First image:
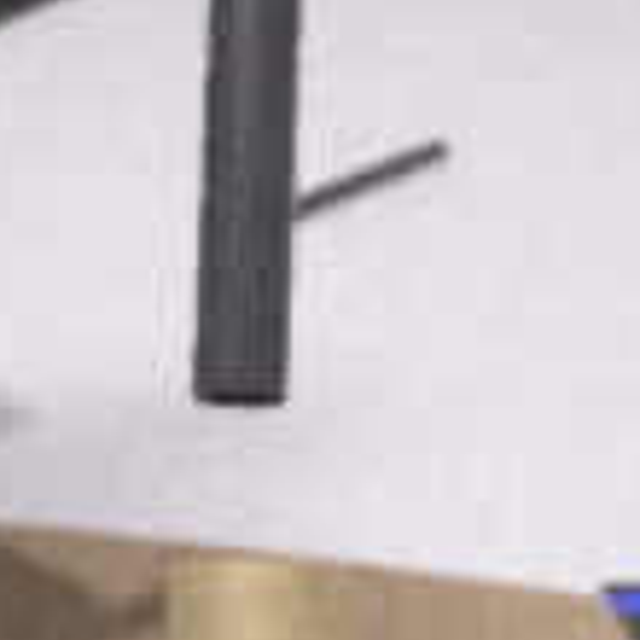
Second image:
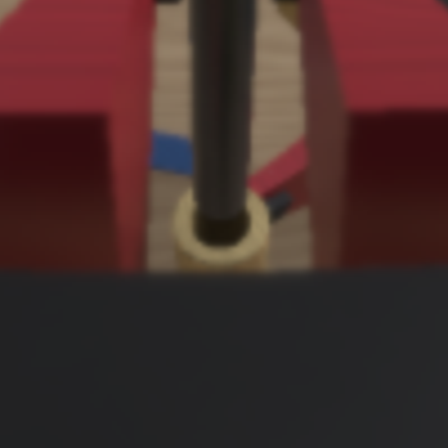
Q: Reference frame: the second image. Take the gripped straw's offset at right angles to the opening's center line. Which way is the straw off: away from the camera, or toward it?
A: toward
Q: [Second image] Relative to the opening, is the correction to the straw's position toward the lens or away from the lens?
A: Away from the lens
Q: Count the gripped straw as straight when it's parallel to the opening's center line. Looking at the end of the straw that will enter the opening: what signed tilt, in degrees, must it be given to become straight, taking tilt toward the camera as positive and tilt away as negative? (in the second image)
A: -3°
